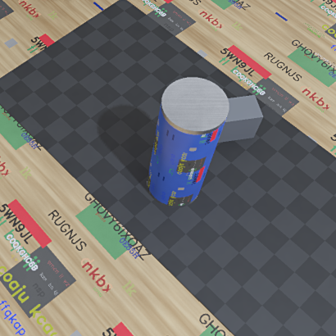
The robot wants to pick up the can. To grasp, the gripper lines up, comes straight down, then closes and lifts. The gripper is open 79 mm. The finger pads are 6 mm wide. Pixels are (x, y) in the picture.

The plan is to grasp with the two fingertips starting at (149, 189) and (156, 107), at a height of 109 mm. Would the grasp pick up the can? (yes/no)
no
